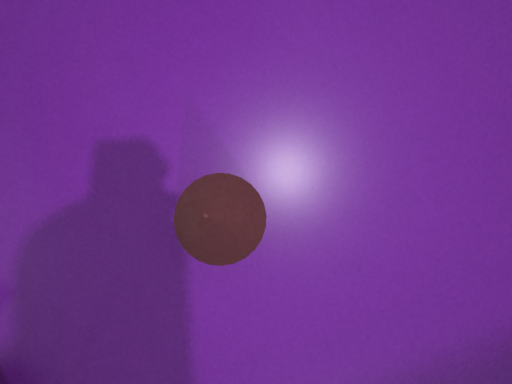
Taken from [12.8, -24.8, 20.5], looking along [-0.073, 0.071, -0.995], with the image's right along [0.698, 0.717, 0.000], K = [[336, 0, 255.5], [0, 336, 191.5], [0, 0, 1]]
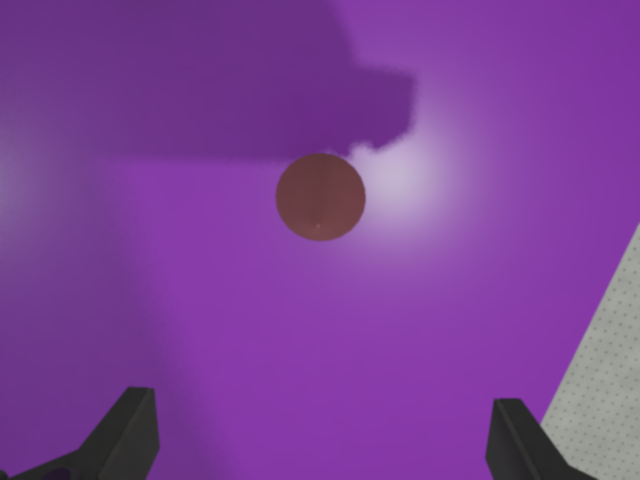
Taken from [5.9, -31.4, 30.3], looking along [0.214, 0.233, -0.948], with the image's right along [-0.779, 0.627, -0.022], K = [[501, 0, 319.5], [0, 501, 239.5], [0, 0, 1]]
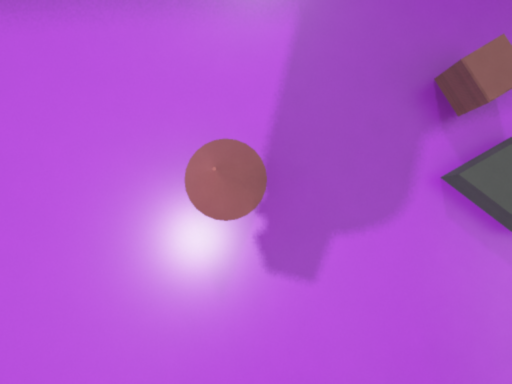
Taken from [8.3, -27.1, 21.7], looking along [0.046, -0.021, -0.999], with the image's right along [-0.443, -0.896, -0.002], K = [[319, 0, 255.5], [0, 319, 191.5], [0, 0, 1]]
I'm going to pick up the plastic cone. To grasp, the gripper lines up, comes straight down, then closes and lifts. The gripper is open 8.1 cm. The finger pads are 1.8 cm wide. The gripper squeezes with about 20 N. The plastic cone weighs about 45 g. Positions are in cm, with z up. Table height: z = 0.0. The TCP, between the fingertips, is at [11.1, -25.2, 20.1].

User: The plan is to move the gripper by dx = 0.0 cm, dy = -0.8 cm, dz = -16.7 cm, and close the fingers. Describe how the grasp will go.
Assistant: It's held firmly, and lifts cleanly.

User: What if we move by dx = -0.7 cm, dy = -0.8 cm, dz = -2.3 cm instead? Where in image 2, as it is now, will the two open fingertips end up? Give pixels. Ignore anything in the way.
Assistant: [183, 335] and [471, 343]

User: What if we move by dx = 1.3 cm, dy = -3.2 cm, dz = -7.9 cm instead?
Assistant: [144, 246] and [353, 251]
